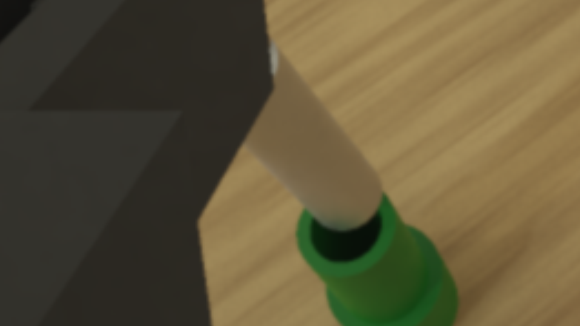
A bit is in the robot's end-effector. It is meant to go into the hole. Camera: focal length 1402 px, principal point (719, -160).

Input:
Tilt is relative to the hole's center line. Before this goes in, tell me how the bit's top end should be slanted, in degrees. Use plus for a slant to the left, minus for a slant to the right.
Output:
-3°
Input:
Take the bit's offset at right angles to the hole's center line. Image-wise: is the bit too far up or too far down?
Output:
Too far up
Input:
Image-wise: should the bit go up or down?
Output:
Down
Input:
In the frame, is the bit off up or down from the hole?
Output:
up
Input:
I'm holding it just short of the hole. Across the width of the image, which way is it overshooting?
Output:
To the right.
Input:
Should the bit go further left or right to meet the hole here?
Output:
left
